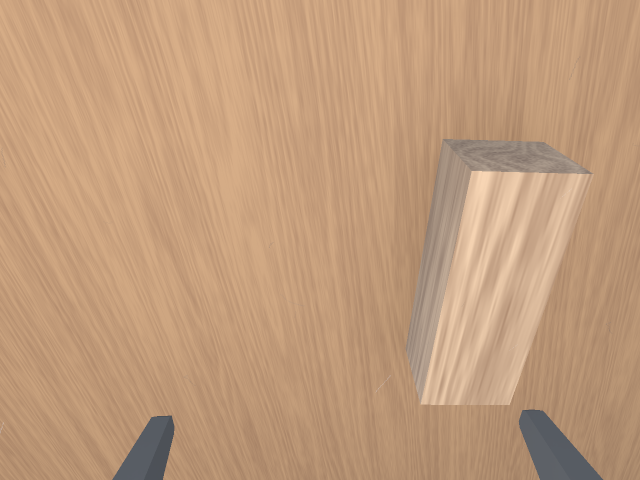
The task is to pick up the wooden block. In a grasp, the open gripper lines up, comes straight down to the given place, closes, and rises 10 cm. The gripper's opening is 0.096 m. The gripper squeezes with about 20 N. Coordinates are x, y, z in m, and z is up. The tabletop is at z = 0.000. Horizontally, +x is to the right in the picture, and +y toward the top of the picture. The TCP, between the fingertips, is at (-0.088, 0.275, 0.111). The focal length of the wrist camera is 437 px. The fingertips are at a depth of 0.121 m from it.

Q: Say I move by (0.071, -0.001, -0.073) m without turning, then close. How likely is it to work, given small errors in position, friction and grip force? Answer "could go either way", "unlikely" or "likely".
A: could go either way
